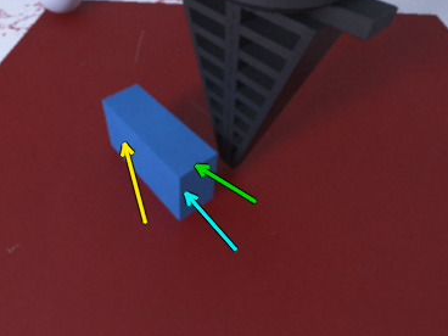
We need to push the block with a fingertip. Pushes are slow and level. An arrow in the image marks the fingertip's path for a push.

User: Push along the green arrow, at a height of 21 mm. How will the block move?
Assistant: It slides along with almost no turn.
